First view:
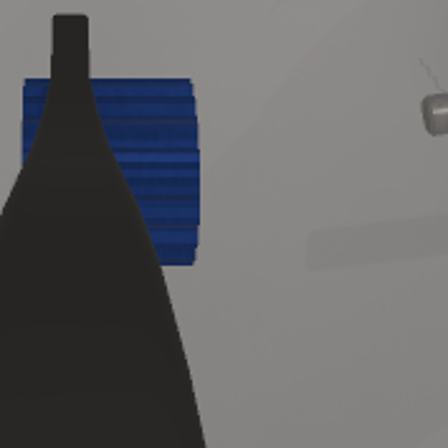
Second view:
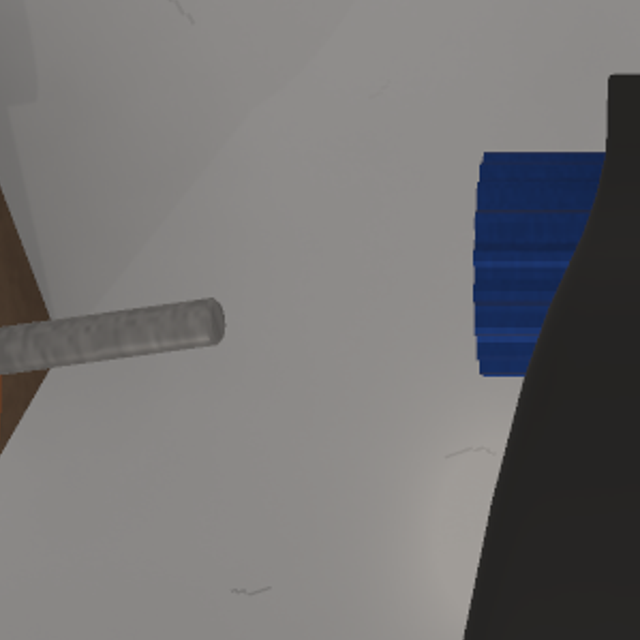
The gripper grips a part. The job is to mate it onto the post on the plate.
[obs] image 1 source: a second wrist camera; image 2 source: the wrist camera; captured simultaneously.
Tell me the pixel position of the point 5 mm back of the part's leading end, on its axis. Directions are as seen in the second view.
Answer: (530, 263)
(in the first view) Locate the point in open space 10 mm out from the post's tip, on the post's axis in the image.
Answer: (347, 126)
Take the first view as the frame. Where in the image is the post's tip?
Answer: (425, 116)
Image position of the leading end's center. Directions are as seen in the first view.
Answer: (190, 171)
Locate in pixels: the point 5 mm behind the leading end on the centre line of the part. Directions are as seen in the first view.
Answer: (152, 171)
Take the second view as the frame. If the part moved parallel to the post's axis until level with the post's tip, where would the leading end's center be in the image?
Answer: (209, 301)
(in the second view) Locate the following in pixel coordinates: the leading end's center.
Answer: (484, 263)
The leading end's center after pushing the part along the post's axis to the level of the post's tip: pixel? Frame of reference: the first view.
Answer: (428, 139)
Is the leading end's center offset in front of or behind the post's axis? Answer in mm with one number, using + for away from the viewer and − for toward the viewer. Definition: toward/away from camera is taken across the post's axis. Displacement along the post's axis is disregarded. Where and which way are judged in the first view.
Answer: 1.0
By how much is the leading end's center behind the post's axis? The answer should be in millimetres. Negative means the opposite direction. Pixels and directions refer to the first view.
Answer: 1.0
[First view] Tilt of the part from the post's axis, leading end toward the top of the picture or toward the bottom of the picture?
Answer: down
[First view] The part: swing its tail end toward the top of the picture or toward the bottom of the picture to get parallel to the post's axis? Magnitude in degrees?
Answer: down, 8 degrees
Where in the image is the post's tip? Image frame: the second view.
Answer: (218, 320)
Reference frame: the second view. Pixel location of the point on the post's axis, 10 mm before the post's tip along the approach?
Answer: (305, 308)
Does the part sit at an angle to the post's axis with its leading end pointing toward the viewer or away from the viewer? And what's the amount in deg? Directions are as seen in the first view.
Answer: away, 5 degrees
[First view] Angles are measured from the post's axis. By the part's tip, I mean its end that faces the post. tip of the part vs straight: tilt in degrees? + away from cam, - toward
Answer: +5°
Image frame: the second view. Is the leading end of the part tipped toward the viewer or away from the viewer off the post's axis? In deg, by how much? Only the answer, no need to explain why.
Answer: toward, 5 degrees
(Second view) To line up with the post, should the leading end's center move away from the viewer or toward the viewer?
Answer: away
